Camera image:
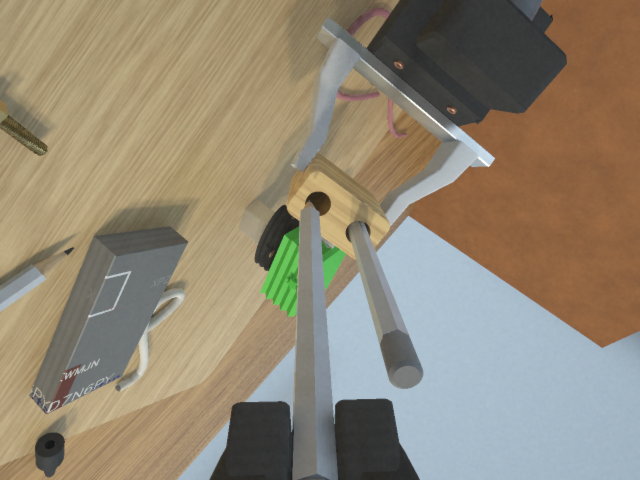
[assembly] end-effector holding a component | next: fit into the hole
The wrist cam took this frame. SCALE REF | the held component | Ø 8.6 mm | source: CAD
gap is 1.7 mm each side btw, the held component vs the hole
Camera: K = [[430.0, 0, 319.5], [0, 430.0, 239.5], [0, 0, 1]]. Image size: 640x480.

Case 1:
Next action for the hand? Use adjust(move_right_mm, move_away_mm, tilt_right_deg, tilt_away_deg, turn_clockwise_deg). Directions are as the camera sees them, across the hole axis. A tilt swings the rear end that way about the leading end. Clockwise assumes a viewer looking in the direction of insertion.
adjust(3.9, 3.9, 0, -6, 0)
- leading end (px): (309, 201)
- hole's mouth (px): (318, 203)
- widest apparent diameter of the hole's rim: 26 px
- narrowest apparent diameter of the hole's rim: 25 px
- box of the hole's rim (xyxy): [305, 191, 331, 216]
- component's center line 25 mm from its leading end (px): (309, 224)
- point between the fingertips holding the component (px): (312, 419)
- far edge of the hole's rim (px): (318, 216)
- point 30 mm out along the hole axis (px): (319, 224)
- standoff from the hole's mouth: 8.3 mm
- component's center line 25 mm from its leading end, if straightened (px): (309, 218)
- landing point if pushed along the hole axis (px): (309, 196)
